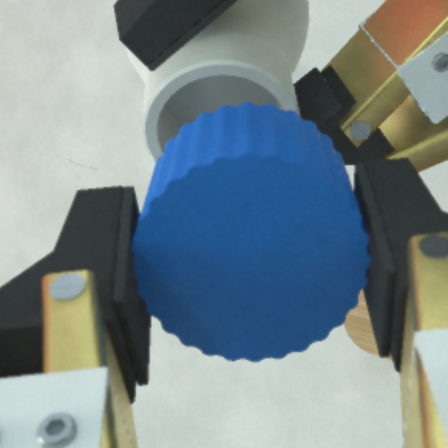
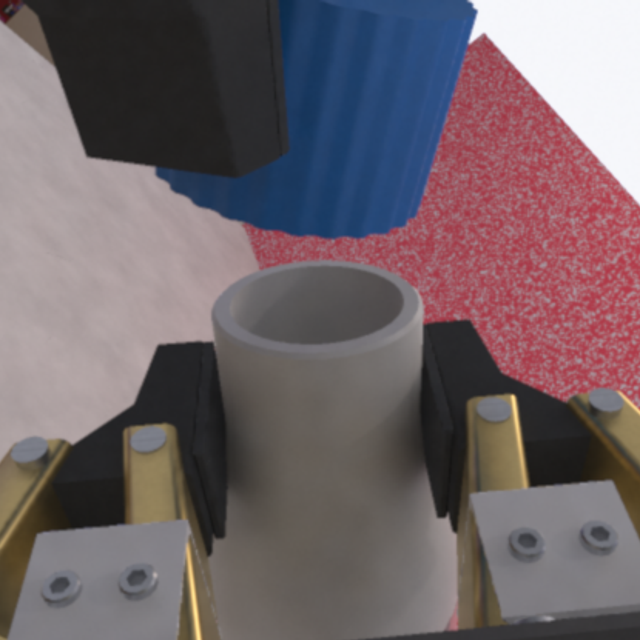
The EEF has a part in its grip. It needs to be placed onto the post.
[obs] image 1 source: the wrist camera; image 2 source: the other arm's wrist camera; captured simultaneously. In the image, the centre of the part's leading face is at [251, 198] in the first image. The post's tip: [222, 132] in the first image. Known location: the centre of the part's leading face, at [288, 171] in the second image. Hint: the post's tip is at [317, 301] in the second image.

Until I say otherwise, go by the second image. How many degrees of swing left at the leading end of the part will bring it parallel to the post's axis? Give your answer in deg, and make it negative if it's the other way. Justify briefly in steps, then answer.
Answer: Leading end at [288, 171]
10 mm back along its center line: [302, 93]
If it were straight, that would be at [282, 89]
The difference has a component of 19.3 px right
At about 8.33 px/mm, that's 19.3 / 8.33 = 2.3 mm
Its tail end leans asin(2.3 / 10) = 13° that way, so its leading end points left
Final answer: -13
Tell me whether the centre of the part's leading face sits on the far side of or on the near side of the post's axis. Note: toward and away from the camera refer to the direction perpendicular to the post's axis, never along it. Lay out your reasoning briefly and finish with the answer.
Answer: The second image: leading end at [288, 171], post at [317, 301]
The first image: leading end at [251, 198], post at [222, 132]
Let g be the gap along the axis, d the offset away from the second image's camera, and s the offset to the right in the second image
s ≈ -2.9 mm
In the second image it looks 16.7 mm out along the axis: 0.89 g + 0.45 d + 0.01 s = 16.7
In the first image it looks 4.1 mm across the axis (right is positive): -0.82 d - 0.58 s = 4.1
Solving: g = 20.3 mm, d = -2.9 mm
Final answer: Near side
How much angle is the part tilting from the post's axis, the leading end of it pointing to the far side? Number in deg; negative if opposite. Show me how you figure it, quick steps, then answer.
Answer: If it were straight, the part would be seen about 73° from end-on
It's seen about 68° from end-on
Its tail end leans 73 - 68 = 5° to the near side, so its leading end points to the far side
Final answer: 5
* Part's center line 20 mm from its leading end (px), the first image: [251, 253]
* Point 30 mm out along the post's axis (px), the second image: [305, 85]
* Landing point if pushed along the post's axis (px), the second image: [298, 311]
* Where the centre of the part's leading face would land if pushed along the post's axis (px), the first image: [244, 133]
